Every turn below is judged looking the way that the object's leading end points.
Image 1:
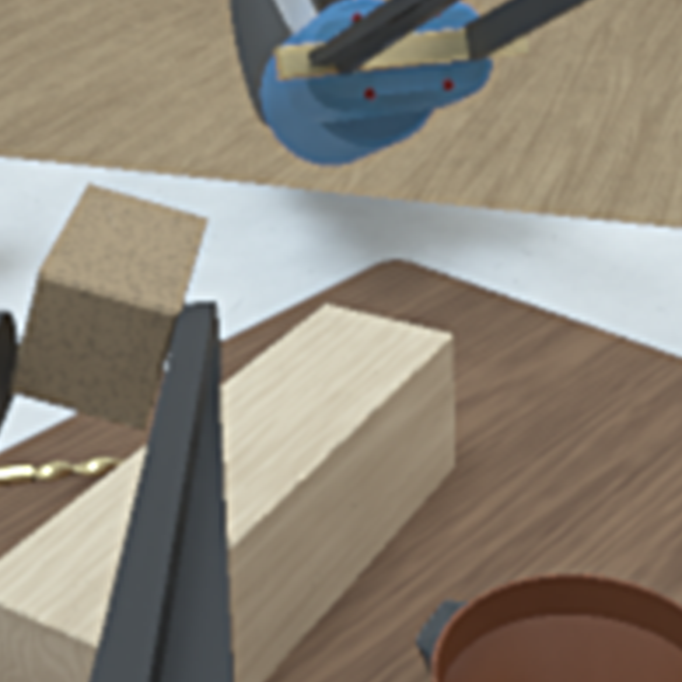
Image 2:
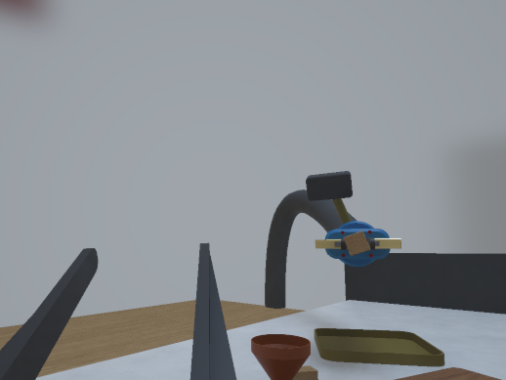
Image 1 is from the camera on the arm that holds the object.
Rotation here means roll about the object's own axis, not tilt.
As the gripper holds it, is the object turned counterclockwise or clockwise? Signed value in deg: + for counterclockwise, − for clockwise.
-19.7
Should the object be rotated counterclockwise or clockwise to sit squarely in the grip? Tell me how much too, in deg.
Counterclockwise, 19.7°
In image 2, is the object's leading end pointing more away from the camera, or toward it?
Toward
